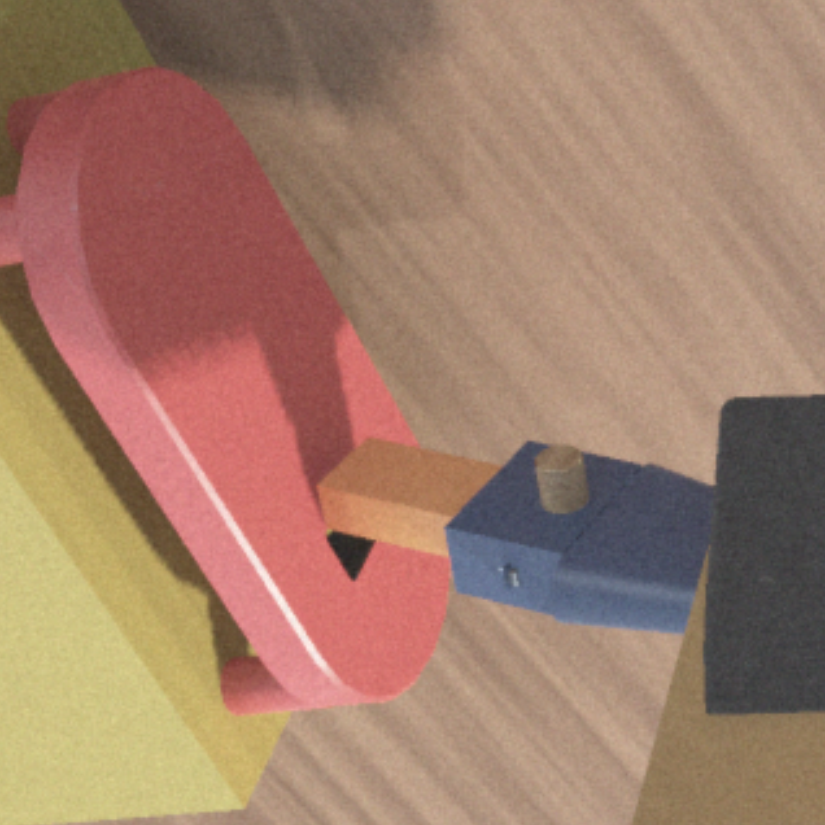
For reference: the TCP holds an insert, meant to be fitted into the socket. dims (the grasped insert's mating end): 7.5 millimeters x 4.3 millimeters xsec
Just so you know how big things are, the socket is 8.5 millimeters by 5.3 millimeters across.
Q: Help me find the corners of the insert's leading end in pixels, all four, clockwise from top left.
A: (315, 485), (367, 435), (376, 478), (324, 528)

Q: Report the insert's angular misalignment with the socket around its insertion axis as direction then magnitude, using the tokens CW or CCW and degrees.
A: CW 9

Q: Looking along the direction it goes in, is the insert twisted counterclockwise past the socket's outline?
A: No.

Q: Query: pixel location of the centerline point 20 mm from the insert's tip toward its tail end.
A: (556, 529)

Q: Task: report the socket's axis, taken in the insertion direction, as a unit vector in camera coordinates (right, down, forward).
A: [-0.93, 0.14, 0.35]

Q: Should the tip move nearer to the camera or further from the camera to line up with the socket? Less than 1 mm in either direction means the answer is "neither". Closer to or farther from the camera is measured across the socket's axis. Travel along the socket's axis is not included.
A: further

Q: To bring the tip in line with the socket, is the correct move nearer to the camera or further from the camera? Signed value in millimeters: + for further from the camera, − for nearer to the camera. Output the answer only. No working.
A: 2.9

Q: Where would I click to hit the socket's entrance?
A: (357, 523)

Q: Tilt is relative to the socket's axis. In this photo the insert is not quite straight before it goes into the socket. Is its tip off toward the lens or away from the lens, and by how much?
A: Away from the lens, 3°

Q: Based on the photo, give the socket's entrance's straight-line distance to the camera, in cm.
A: 21.6 cm

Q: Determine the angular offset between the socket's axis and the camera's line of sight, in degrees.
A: 58

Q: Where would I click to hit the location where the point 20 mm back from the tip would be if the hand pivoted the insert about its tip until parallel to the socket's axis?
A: (562, 453)

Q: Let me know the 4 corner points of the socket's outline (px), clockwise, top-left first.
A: (361, 465), (388, 511), (353, 582), (325, 536)

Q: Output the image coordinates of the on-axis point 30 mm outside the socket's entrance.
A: (683, 483)

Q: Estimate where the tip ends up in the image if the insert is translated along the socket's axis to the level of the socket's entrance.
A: (333, 483)

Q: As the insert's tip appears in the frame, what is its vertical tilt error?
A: Tip tilted up

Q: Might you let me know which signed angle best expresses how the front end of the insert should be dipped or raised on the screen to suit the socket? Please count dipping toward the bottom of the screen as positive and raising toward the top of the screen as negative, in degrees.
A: +17°

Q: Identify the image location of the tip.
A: (346, 481)
